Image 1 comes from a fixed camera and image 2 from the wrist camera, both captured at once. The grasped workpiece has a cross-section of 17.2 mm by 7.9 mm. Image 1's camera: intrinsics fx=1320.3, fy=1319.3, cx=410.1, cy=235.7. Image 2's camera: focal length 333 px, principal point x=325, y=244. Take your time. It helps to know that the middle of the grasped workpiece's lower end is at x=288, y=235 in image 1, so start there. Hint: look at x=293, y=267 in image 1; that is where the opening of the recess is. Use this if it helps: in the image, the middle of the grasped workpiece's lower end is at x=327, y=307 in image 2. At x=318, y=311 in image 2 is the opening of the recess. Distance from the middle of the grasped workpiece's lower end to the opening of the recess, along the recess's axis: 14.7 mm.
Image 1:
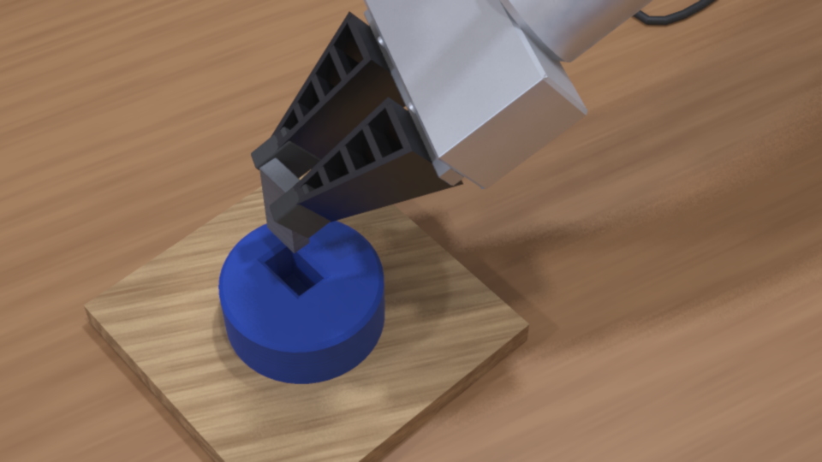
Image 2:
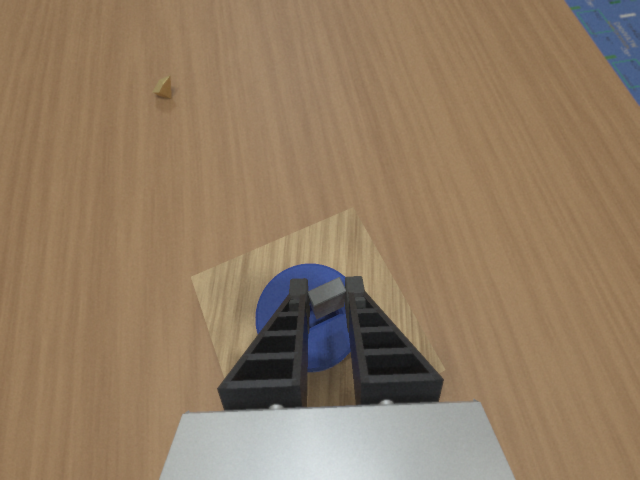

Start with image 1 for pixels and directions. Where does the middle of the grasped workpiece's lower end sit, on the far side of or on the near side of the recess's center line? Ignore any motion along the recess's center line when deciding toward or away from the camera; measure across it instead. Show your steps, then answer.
Bottom at x=288, y=235, recess at x=293, y=267
Gap along the axis ≈ 14.7 mm
Pushed straight in, it lands at x=291, y=257
Its miss has a component of 10.7 px to the far side
Scale that way ≈ 2.0 px/mm
Offset = 10.7 / 2.0 = 5.4 mm
So: Far side
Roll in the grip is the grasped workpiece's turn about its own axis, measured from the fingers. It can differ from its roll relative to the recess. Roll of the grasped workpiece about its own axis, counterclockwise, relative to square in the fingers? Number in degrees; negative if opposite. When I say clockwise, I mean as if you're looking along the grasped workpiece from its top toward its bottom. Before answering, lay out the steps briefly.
Across its bottom, its midline runs from x=281, y=240 to x=295, y=231
Square in the fingers, that would run from x=280, y=238 to x=296, y=233
So it's rolled about 23° counterclockwise
So: 23
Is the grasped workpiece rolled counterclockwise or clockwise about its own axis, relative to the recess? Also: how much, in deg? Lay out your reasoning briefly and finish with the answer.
Across its bottom, its midline runs from x=281, y=240 to x=295, y=231
Matched to the recess, that would run from x=281, y=240 to x=295, y=231
So it's rolled about 0°
So: 0°
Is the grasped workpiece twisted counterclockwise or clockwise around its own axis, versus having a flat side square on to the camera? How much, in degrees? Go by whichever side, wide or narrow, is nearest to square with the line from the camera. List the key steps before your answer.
Across its bottom, its midline runs from x=281, y=240 to x=295, y=231
Square to the camera, that would run from x=279, y=236 to x=297, y=234
So it's rolled about 34° counterclockwise
So: 34° counterclockwise
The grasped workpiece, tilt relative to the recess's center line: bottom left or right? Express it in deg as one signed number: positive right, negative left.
0
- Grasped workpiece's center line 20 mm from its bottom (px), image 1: x=285, y=205
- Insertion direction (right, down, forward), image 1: [0.00, 0.59, 0.81]
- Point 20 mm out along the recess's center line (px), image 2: x=317, y=304
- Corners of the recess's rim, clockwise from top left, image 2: x=297, y=309, x=330, y=294, x=340, y=313, x=306, y=329
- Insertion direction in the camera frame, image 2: [0.01, 0.37, 0.93]
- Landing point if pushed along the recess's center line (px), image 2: x=327, y=311
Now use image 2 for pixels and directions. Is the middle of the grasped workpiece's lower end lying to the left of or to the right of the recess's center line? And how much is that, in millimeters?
5.4 mm right
